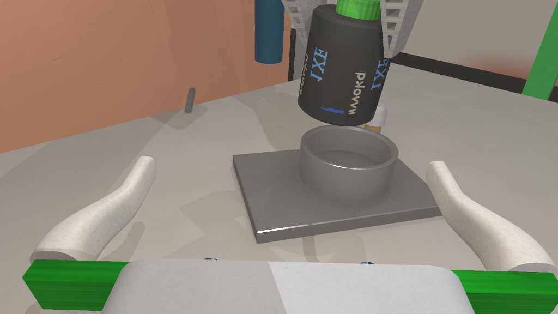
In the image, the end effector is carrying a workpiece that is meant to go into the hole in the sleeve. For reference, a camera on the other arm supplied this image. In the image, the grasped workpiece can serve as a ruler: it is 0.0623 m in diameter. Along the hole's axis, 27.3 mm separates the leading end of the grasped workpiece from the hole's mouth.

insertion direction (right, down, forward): [-0.04, 0.88, 0.48]
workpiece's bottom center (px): x=335, y=108
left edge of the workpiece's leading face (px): x=300, y=101
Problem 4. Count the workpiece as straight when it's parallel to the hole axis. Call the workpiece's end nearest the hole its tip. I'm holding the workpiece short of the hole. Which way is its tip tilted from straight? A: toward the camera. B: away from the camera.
B
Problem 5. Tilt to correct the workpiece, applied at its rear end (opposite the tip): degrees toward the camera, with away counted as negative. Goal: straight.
-4°
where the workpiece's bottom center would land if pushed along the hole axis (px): x=331, y=138
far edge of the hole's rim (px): x=350, y=127
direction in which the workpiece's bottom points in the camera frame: [-0.13, 0.83, 0.54]
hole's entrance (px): x=348, y=144
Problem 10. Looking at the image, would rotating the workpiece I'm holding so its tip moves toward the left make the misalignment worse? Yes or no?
Yes
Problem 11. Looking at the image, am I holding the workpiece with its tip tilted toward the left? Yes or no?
Yes
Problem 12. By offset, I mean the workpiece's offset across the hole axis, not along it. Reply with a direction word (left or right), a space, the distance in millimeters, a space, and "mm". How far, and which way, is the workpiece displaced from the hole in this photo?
left 15.0 mm
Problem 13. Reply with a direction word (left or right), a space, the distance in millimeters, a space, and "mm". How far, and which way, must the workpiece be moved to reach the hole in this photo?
right 15.0 mm
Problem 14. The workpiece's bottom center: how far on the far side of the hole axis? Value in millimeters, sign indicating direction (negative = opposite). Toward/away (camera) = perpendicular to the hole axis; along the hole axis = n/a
5.6
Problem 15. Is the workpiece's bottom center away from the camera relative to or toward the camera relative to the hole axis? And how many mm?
away, 5.6 mm
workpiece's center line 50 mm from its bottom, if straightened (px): x=343, y=45
